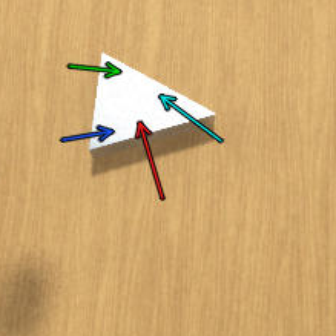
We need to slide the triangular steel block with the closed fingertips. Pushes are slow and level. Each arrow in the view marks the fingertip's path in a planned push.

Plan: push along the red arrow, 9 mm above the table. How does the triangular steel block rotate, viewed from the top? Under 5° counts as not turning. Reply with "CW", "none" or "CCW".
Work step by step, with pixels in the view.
The push goes from (162, 198) to (139, 123).
In the view, it goes mostly up.
The center of mass is at (136, 110).
The push's line passes through the center of mass.
Pushing up, through the center of mass, slides it with almost no turn.
Answer: none
